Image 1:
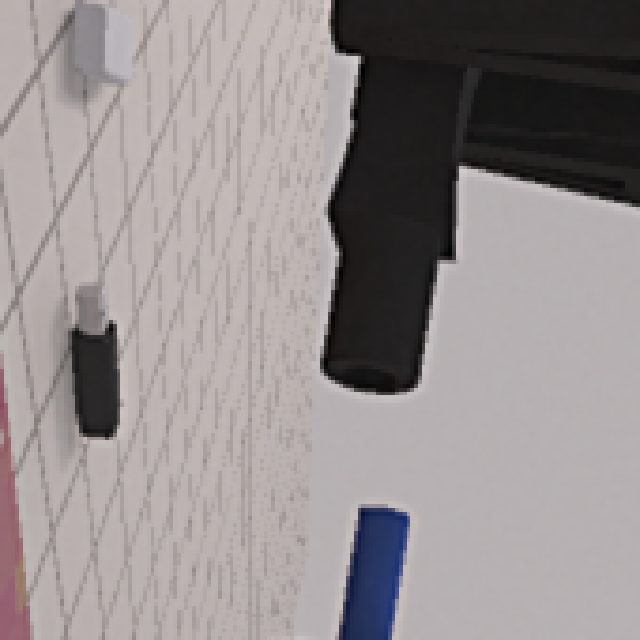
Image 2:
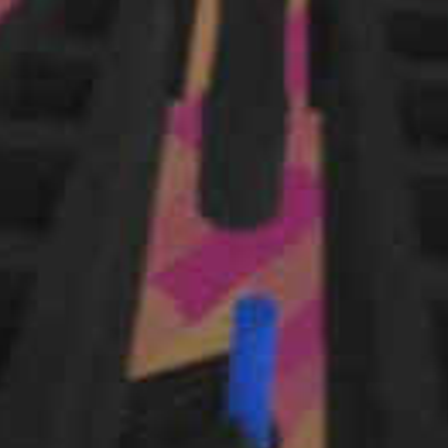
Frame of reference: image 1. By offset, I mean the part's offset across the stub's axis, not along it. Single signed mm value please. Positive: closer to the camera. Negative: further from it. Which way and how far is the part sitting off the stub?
2
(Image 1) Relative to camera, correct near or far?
Far
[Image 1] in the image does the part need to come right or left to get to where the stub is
right
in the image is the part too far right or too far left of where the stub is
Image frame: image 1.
too far left
